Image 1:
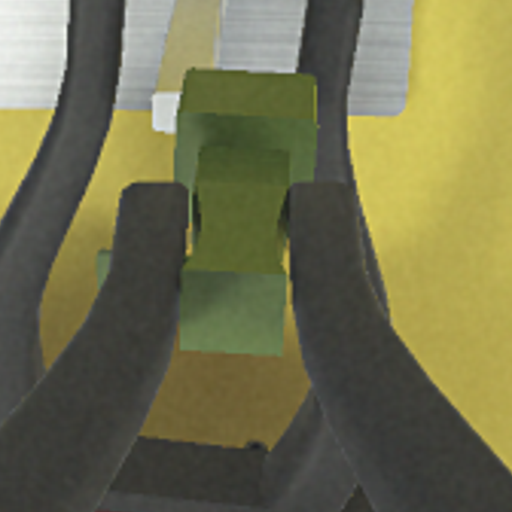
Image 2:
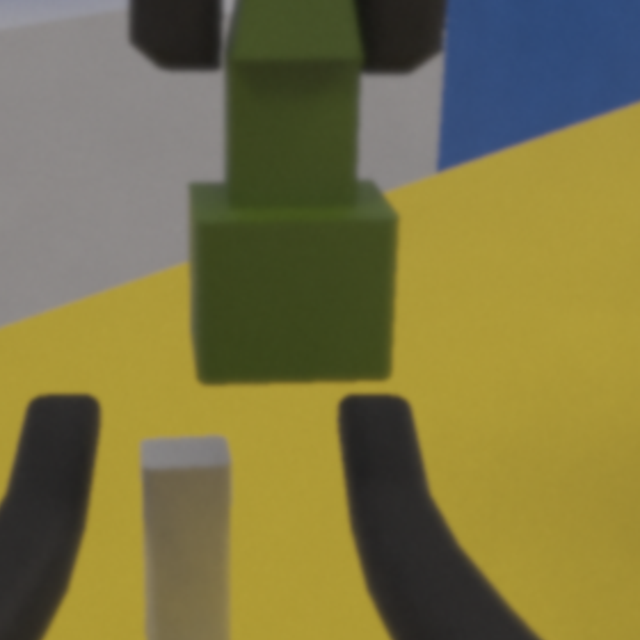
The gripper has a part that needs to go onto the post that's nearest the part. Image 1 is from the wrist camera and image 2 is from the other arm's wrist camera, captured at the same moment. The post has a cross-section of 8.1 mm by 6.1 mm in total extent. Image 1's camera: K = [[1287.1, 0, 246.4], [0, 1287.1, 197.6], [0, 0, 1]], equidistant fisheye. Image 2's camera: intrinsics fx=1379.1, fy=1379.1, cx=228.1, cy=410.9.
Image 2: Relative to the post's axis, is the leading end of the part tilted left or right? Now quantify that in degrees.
0°
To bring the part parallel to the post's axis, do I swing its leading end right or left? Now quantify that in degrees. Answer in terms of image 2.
0°
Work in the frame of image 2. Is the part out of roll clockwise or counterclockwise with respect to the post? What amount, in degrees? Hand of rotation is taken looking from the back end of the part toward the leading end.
clockwise, 2°
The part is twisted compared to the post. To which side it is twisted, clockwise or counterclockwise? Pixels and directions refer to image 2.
Clockwise
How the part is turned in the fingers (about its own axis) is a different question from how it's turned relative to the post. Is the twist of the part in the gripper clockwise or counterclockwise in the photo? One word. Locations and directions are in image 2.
clockwise
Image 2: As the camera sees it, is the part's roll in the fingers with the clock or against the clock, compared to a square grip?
with the clock
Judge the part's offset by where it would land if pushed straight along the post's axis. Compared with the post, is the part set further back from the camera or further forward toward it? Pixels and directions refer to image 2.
Further back
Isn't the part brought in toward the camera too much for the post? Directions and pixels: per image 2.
No
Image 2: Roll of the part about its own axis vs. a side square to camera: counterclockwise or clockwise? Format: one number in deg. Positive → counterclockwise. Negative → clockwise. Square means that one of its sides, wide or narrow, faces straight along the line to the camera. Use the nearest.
6
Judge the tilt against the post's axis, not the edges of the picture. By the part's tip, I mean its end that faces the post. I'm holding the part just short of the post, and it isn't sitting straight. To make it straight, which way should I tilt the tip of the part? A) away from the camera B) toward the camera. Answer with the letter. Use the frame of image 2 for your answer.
A
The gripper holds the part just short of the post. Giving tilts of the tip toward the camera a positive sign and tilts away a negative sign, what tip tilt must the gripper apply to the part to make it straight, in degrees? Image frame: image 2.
-3°
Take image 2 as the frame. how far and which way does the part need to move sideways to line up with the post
9.3 mm left
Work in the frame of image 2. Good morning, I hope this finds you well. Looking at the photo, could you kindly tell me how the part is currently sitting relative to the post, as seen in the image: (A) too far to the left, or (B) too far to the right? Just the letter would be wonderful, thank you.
B
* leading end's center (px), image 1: [247, 123]
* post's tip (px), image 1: [180, 112]
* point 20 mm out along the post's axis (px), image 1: [167, 184]
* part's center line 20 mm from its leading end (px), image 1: [242, 191]
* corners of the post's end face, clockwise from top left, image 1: [151, 92], [209, 94], [209, 132], [152, 131]
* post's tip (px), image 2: [185, 451]
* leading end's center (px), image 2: [286, 355]
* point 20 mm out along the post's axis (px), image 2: [182, 243]
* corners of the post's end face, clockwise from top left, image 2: [139, 439], [225, 435], [232, 464], [142, 469]
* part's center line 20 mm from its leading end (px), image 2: [289, 137]
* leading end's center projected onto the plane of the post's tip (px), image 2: [285, 433]
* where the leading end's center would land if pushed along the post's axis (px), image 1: [250, 96]
